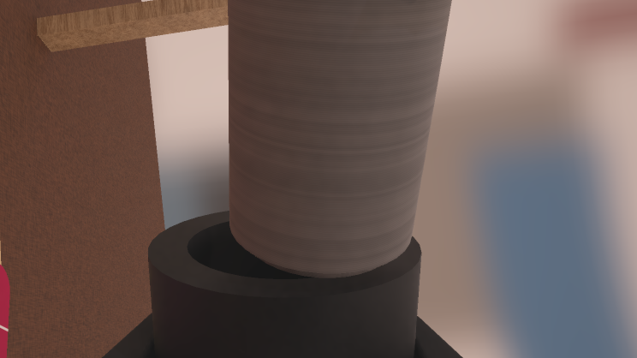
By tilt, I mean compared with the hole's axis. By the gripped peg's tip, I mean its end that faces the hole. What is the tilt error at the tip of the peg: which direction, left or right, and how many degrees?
Left, 3°
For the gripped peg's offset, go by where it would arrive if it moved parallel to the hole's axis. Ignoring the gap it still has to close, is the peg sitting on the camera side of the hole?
Yes
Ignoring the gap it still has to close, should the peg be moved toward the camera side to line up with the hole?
No
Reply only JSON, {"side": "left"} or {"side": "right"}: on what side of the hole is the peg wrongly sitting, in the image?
{"side": "right"}
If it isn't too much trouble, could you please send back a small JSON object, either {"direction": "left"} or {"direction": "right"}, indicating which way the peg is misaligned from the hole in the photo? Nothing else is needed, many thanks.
{"direction": "right"}
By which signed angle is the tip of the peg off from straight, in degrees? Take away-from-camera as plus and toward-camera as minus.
+12°
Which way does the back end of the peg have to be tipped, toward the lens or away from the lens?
Away from the lens
